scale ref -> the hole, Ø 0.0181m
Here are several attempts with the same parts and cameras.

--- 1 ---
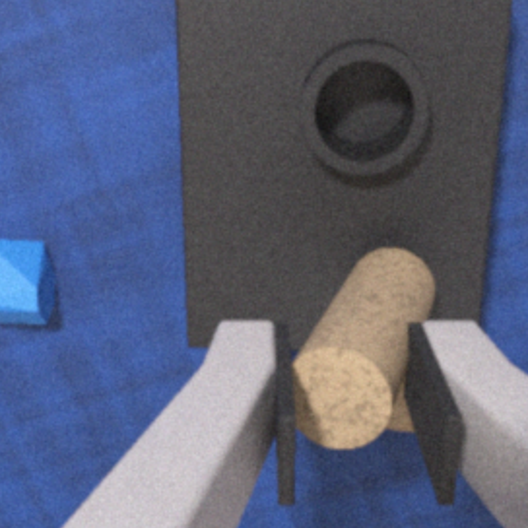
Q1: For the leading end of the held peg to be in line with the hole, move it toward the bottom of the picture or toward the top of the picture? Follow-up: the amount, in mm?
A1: Up, 33.2 mm
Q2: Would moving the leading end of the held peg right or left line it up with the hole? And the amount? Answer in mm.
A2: Left, 6.7 mm
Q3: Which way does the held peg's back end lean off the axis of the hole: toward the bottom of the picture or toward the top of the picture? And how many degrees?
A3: 0°
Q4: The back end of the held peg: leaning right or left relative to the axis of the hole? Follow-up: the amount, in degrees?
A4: Left, 12°
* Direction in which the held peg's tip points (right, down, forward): [0.29, -0.39, 0.87]

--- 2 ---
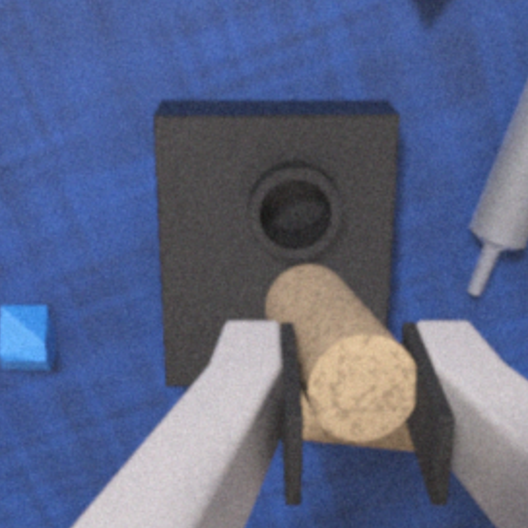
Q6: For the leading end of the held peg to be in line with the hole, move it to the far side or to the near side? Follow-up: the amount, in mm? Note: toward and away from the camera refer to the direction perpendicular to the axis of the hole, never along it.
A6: Near side, 2.5 mm
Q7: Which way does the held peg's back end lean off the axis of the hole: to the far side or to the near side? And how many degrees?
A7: Near side, 6°
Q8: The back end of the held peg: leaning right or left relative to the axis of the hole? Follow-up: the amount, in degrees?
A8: Right, 7°
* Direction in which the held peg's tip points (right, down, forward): [-0.11, -0.30, 0.95]

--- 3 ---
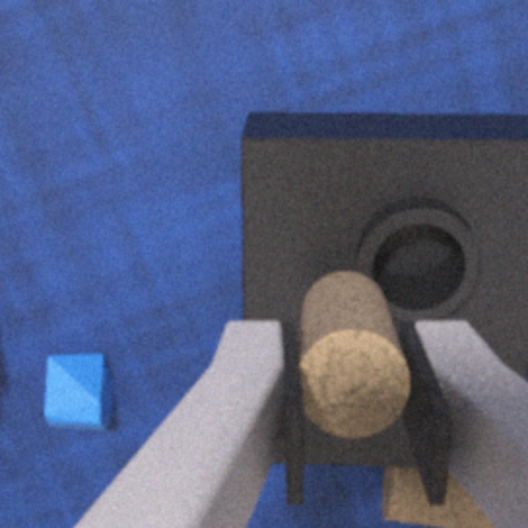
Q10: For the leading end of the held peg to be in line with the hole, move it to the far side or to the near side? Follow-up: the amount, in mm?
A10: Near side, 5.7 mm
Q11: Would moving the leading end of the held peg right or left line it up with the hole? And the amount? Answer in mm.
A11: Right, 15.5 mm
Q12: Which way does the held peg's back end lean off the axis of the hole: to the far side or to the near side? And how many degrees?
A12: Near side, 11°
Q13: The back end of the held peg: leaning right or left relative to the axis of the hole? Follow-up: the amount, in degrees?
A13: Right, 2°
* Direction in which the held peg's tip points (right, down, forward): [0.07, -0.26, 0.96]

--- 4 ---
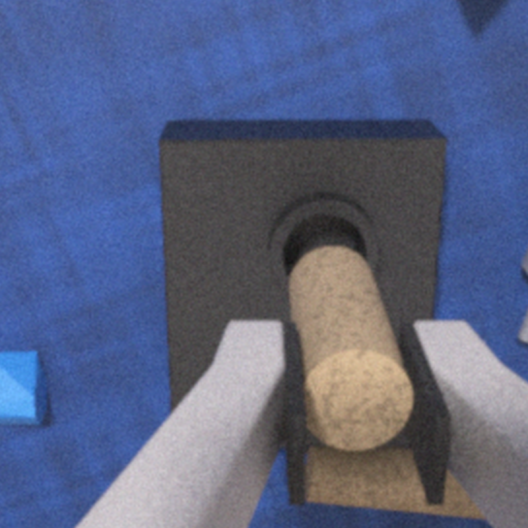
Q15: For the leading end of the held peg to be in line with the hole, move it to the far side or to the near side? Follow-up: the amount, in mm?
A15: 0.0 mm
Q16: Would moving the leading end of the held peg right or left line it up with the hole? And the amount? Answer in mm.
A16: 0.0 mm
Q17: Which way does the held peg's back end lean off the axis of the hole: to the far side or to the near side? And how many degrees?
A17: 0°
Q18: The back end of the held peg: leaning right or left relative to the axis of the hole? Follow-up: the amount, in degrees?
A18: 0°
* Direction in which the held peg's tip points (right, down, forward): [0.00, -0.41, 0.91]

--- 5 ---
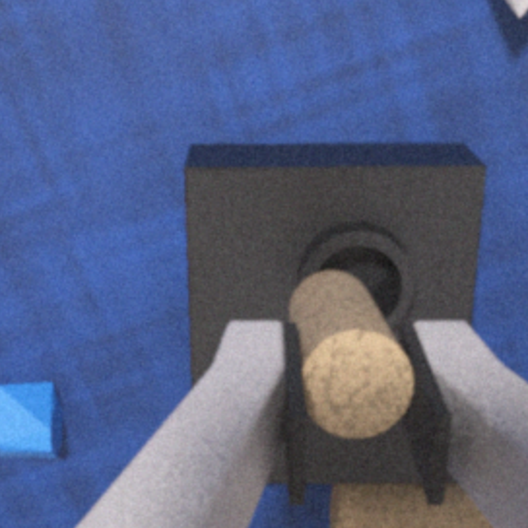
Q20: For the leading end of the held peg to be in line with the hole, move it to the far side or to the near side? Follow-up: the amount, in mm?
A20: Near side, 0.3 mm
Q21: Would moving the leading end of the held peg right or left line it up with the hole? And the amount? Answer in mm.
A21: Right, 6.3 mm
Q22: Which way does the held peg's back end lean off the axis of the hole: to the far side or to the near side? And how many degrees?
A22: Near side, 9°
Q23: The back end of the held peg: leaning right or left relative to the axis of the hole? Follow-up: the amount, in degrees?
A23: Right, 2°
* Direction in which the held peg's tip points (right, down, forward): [0.00, -0.26, 0.96]

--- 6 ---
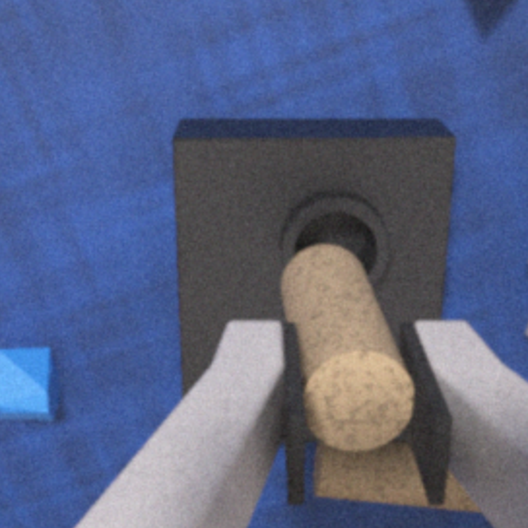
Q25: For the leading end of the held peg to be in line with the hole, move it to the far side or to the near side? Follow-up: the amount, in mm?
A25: Far side, 1.6 mm
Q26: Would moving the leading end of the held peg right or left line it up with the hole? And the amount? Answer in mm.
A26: Right, 3.9 mm
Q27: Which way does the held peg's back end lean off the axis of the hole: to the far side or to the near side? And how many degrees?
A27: Far side, 1°
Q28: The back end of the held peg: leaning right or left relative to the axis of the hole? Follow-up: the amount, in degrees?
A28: Right, 2°
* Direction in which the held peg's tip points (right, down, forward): [-0.04, -0.42, 0.91]

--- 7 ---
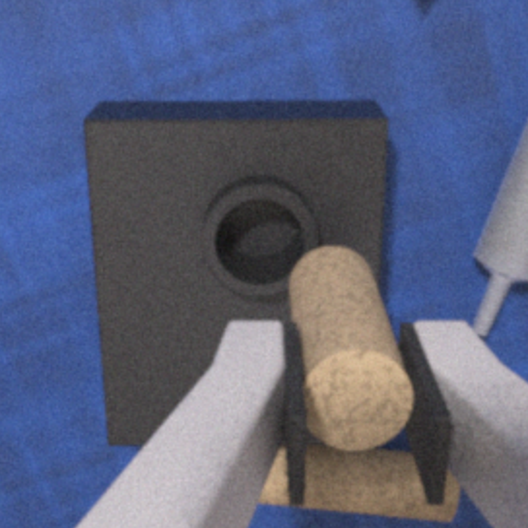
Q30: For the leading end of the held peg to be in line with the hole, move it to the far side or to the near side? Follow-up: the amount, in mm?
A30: Near side, 7.6 mm
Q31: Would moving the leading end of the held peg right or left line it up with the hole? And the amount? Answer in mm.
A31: Left, 13.1 mm
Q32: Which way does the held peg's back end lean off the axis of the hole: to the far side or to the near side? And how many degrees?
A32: 0°
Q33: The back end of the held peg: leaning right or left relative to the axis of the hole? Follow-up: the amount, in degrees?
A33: 0°
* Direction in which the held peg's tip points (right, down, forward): [0.00, -0.41, 0.91]

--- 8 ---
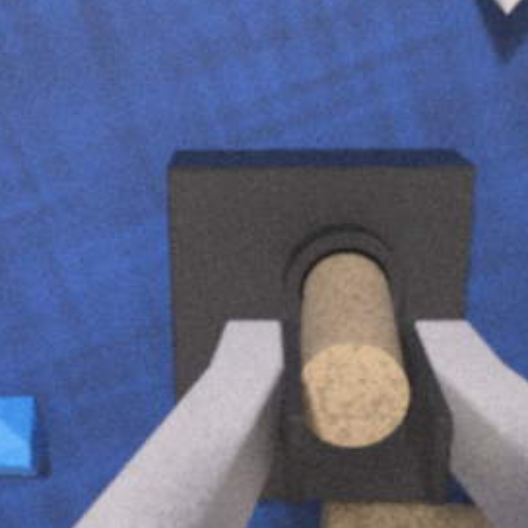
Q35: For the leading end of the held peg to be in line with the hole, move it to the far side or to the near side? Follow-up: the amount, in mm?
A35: 0.0 mm
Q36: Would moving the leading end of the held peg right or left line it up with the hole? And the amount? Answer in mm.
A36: 0.0 mm
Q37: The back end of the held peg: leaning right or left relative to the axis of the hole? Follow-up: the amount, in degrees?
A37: Left, 4°
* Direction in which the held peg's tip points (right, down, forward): [0.07, -0.36, 0.93]
